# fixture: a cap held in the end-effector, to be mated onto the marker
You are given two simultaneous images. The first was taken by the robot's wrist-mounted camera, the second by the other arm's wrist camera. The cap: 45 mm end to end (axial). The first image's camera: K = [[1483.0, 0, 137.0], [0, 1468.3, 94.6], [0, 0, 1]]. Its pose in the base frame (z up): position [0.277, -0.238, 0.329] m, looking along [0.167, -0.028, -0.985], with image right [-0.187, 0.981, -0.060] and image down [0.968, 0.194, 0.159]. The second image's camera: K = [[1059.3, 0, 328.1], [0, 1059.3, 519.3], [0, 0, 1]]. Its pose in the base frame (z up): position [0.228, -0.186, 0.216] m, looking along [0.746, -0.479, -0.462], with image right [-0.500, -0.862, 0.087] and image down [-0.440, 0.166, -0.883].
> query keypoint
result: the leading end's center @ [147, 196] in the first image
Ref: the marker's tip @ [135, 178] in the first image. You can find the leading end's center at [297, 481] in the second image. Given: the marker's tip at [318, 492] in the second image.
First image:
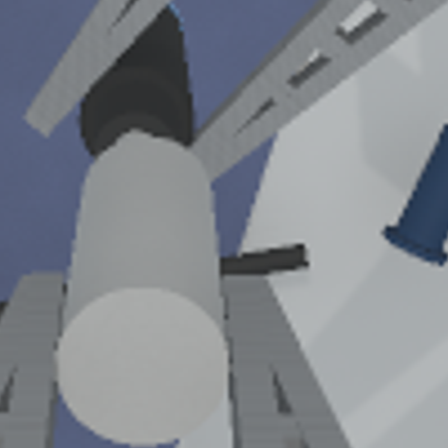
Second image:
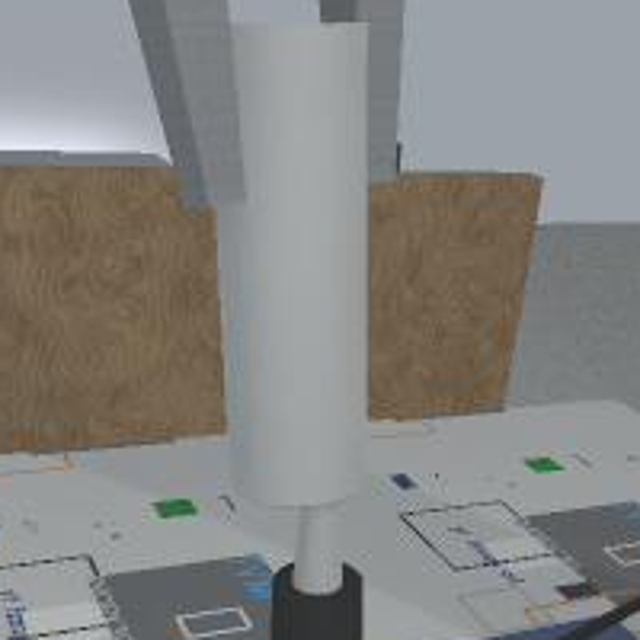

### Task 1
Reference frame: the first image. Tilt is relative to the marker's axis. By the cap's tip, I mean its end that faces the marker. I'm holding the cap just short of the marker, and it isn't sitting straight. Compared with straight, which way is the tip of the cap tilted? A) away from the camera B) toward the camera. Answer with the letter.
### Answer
B
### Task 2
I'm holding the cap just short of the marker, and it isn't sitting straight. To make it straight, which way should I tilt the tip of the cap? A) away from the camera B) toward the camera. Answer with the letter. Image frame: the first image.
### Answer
A
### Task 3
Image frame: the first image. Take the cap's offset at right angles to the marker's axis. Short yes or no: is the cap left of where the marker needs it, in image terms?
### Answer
No
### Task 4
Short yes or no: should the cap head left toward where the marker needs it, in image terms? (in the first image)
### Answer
Yes
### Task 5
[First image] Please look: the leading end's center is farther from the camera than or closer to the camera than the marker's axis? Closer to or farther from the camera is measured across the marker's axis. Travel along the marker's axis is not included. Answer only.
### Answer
Farther
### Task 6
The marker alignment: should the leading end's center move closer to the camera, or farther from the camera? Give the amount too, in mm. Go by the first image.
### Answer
Closer, 1.9 mm
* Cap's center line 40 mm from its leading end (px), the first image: [143, 344]
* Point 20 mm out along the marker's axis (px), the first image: [134, 230]
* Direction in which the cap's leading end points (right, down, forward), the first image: [0.02, -0.26, 0.97]
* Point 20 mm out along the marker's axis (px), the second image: [320, 310]
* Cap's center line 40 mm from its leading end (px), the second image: [287, 79]
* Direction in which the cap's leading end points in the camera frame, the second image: [0.01, 0.91, 0.42]
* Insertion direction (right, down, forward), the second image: [-0.01, 0.89, 0.46]
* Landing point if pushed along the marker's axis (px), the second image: [297, 489]
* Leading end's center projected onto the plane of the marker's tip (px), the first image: [147, 194]
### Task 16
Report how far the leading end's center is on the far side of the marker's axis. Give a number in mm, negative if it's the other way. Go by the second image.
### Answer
+0.6
